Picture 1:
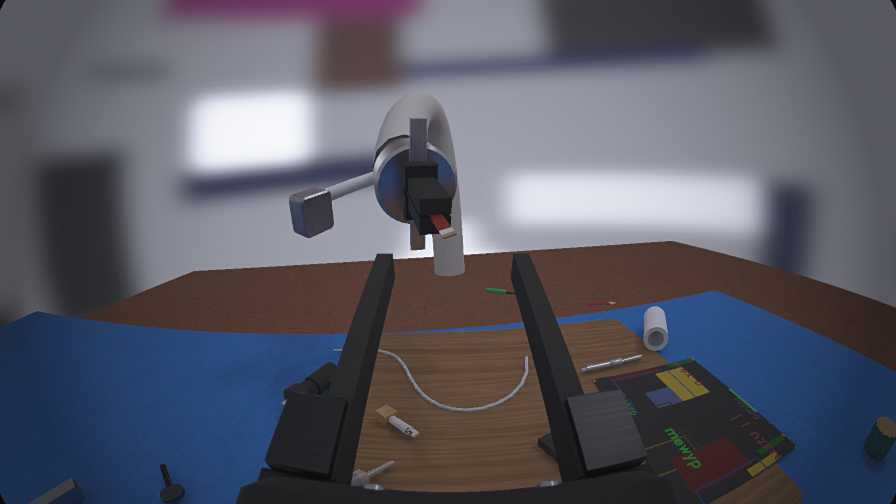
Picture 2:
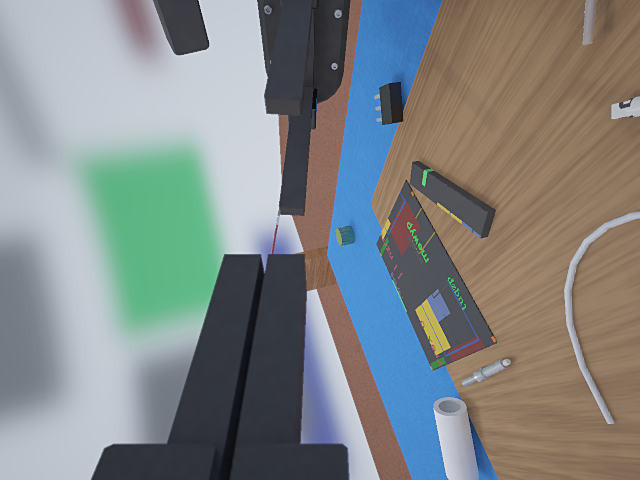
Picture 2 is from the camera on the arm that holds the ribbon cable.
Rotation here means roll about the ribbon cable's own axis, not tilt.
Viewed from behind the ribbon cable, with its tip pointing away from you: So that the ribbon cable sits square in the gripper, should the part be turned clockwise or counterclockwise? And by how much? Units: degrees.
14° counterclockwise

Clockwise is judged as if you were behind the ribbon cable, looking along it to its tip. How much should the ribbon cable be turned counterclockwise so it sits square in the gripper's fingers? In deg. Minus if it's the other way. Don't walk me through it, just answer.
14

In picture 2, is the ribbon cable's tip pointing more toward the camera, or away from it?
away

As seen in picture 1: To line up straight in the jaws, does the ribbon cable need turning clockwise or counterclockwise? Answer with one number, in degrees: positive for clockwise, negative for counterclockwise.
14
